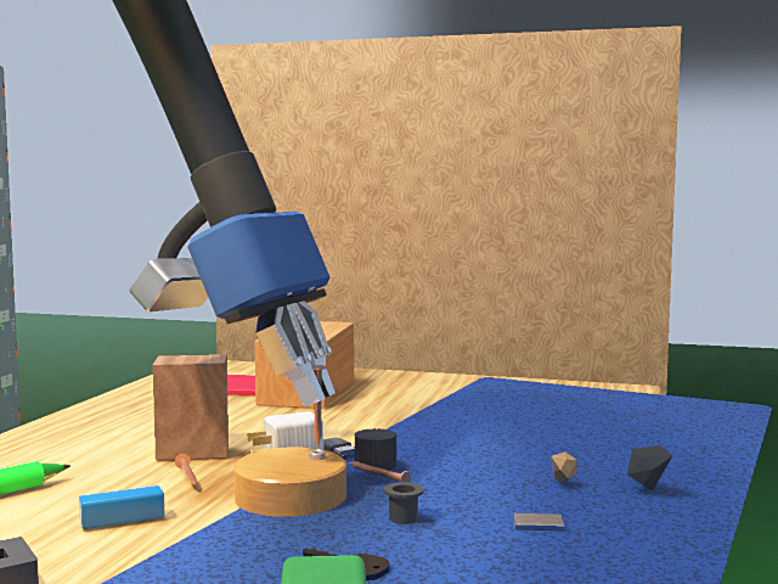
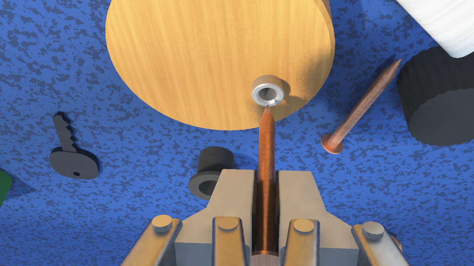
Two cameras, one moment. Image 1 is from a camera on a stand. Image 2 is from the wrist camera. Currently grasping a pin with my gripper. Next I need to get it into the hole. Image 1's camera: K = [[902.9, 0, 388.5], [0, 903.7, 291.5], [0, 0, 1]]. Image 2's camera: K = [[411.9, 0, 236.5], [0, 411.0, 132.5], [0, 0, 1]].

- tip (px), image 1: (317, 445)
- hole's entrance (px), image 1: (317, 451)
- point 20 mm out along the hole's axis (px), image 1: (316, 423)
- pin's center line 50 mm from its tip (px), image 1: (318, 375)
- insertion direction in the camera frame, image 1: [0.00, 0.99, 0.12]
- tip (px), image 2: (267, 105)
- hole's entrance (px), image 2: (267, 96)
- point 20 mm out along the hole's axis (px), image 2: (267, 140)
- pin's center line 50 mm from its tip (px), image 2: (265, 240)
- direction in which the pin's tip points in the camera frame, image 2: [0.06, -0.77, 0.64]
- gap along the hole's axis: 4.1 mm
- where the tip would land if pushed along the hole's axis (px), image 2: (267, 97)
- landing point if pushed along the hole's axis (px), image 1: (317, 451)

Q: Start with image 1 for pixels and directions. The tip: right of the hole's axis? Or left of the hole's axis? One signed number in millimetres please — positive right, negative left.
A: 0.6
